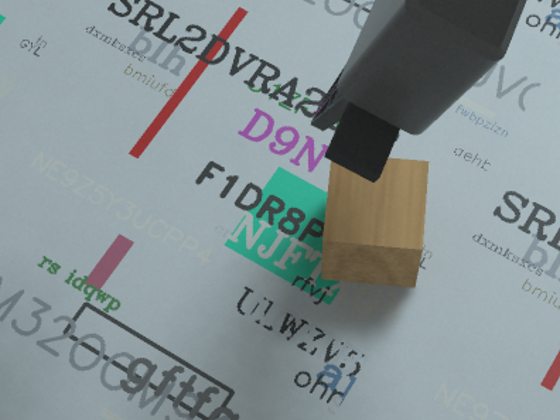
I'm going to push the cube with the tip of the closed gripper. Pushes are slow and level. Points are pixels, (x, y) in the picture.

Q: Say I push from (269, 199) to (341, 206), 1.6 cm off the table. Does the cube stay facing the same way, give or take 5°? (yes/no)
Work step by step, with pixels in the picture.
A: In the picture, it goes mostly right.
The center of mass is at (374, 221).
The push's line passes above the center of mass.
Pushing right, above the center of mass, turns it clockwise.
Answer: no
